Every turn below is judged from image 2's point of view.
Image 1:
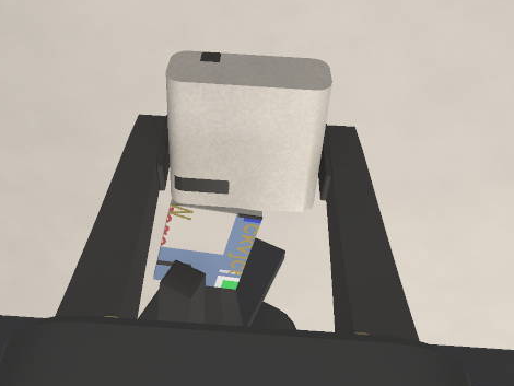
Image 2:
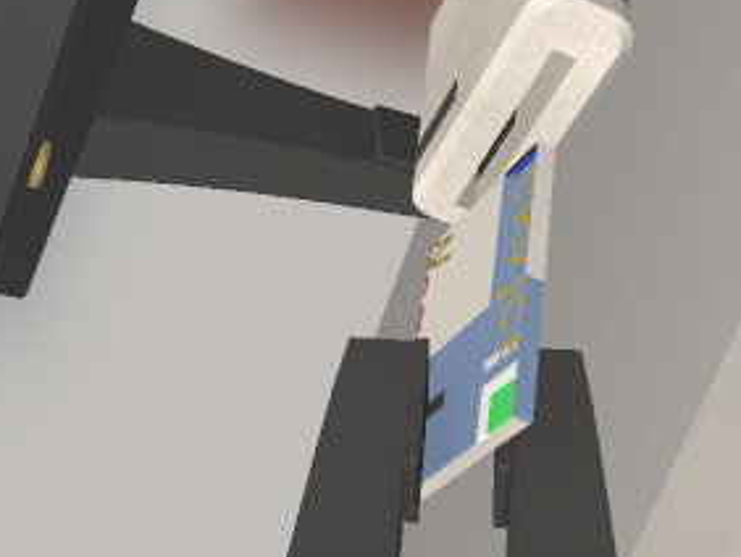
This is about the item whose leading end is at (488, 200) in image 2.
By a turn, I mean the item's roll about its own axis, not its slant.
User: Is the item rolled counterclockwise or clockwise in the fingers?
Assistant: clockwise

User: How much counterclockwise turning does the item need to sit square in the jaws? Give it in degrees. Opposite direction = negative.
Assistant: +27

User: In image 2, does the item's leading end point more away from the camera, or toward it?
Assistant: away
